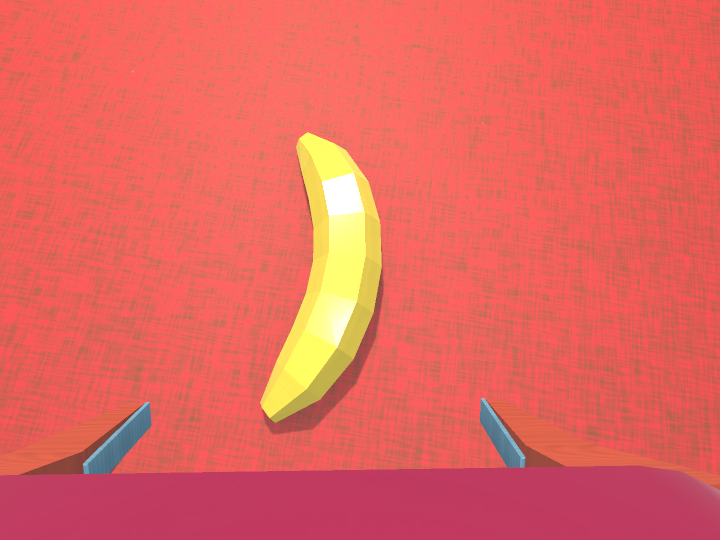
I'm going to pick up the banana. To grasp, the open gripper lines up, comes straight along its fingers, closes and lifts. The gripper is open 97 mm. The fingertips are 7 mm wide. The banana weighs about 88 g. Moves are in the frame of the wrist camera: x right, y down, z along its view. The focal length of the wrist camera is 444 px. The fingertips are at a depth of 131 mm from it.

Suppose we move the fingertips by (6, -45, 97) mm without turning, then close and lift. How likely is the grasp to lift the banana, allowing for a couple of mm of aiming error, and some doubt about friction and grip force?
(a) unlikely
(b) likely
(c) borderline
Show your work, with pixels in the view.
Open fingertips: (251, 264) and (440, 263)
Their height above the table: 9 mm
Way in: clear.
The fingers overlap it by 24 mm from their tips.
Width at the pads: 35 mm
Once gripped, the pads press on it about 5° from head-on.
Weight: about 88 g
Center of mass: (333, 263)
The pads can hold that.
Answer: b

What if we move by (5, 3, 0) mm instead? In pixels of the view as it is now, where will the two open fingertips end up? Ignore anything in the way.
(169, 425) and (498, 421)

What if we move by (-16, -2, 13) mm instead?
(121, 395) and (421, 392)

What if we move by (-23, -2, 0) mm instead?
(71, 405) and (401, 401)

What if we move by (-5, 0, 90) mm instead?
(225, 355) and (421, 353)

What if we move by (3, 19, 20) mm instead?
(189, 449) and (474, 445)

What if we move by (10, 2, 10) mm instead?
(198, 408) and (502, 405)
